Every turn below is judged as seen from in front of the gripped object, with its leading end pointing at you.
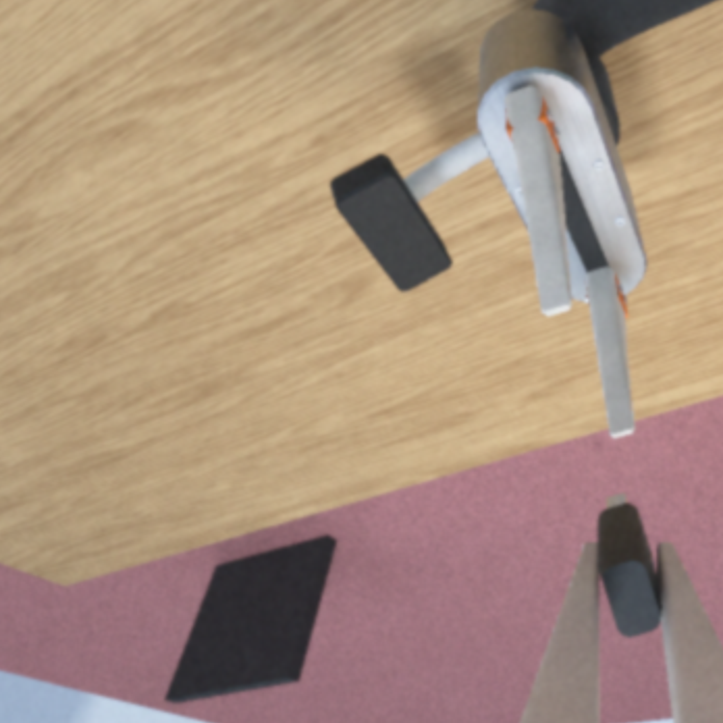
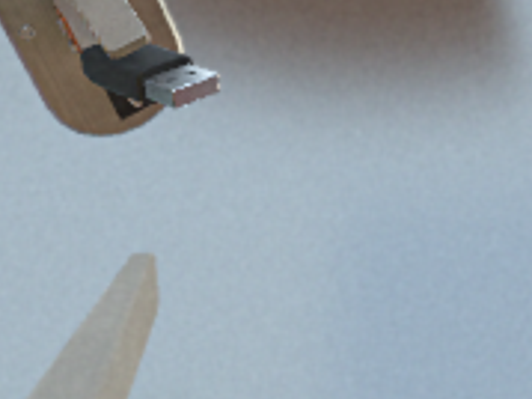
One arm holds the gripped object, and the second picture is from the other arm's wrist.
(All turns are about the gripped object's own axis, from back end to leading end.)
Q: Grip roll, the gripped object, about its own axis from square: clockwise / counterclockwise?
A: Clockwise
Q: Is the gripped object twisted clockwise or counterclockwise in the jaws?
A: Clockwise
